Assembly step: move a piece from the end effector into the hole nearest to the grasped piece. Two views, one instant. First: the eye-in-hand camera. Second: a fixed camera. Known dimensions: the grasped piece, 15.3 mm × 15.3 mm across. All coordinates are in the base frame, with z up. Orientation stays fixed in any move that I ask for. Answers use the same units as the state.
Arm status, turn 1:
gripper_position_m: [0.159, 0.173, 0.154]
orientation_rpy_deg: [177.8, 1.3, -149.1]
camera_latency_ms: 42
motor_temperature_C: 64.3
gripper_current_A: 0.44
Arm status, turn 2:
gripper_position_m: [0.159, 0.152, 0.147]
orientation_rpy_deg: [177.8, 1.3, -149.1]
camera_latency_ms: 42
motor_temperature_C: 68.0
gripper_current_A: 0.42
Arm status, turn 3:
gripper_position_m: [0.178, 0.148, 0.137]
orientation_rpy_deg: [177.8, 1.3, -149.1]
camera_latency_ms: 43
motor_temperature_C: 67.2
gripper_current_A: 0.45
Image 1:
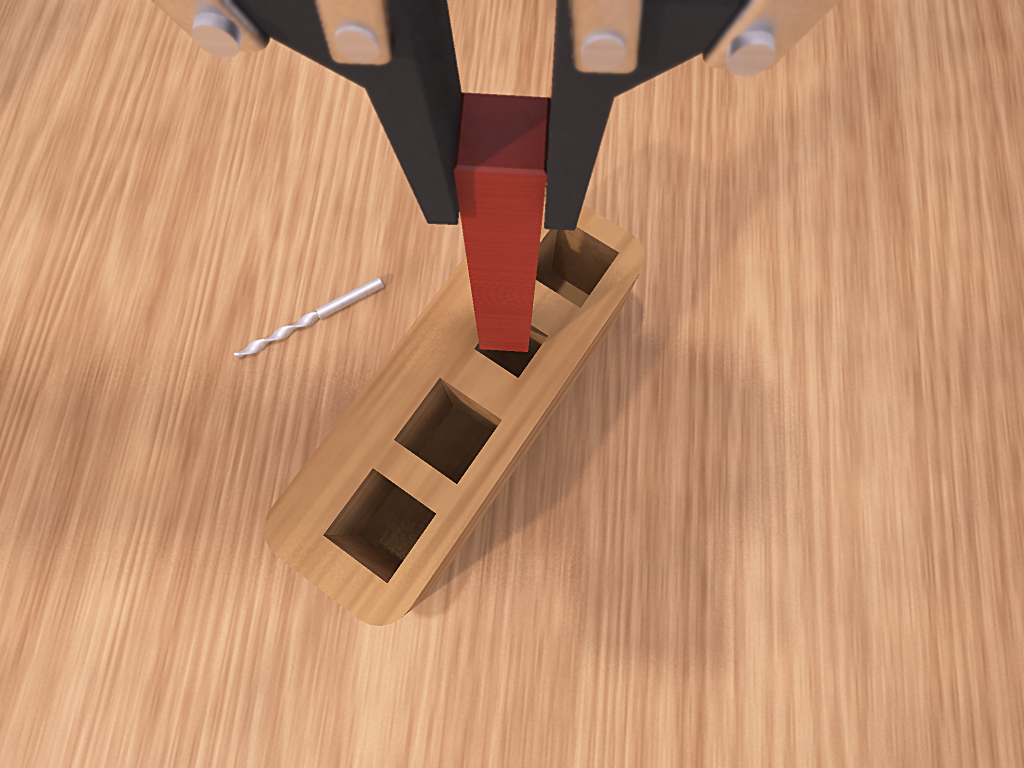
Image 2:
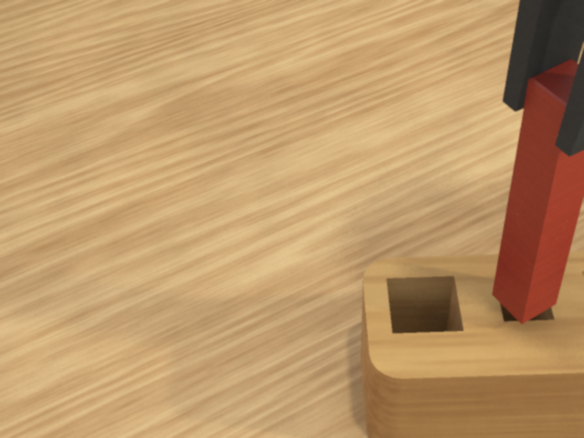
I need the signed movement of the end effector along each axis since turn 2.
[0.019, -0.004, -0.010]

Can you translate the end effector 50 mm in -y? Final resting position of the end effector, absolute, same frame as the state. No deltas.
[0.178, 0.098, 0.137]
